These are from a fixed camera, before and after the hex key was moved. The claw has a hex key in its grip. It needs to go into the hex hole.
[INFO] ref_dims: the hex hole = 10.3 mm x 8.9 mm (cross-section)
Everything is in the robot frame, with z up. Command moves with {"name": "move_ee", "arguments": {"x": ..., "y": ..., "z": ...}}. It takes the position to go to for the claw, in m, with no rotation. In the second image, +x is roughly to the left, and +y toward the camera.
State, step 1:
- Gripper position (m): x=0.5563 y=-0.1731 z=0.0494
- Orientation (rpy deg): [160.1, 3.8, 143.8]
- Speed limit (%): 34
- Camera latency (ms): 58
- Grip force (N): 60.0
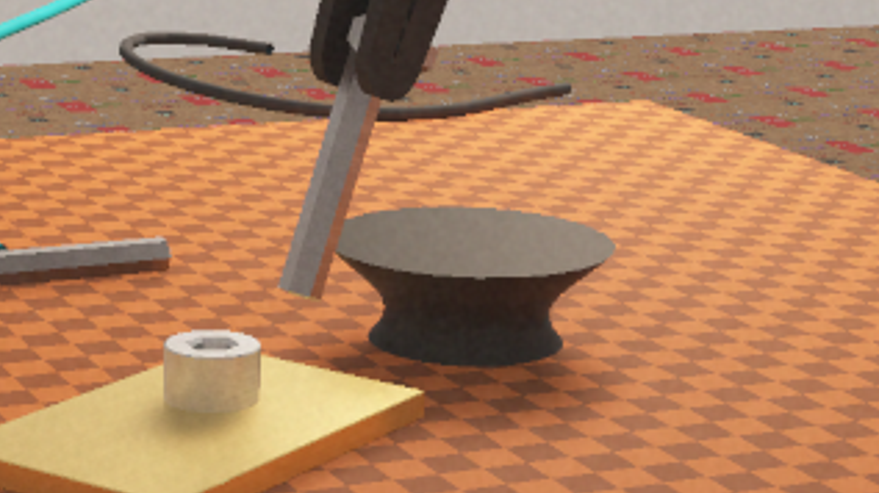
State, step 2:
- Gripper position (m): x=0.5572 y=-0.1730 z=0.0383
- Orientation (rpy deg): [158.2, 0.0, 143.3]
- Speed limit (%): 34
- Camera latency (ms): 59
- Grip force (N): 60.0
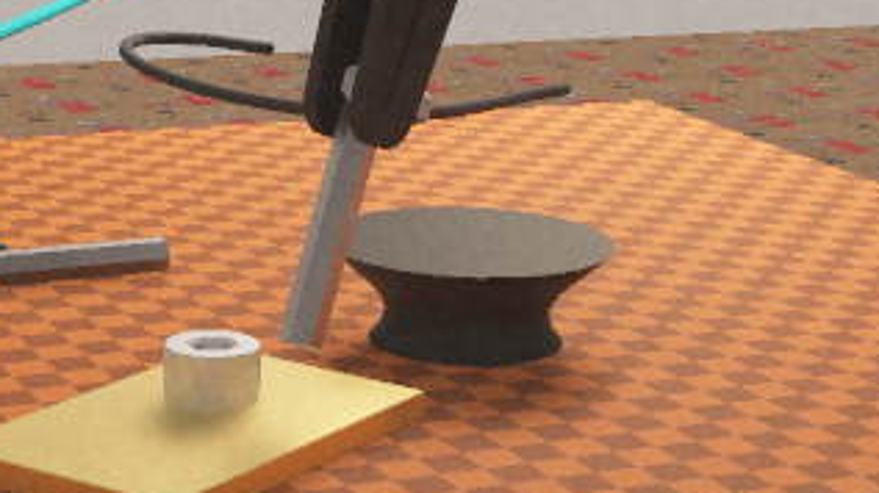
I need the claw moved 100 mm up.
{"name": "move_ee", "arguments": {"x": 0.5572, "y": -0.1730, "z": 0.1383}}

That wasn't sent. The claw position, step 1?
x=0.5563 y=-0.1731 z=0.0494
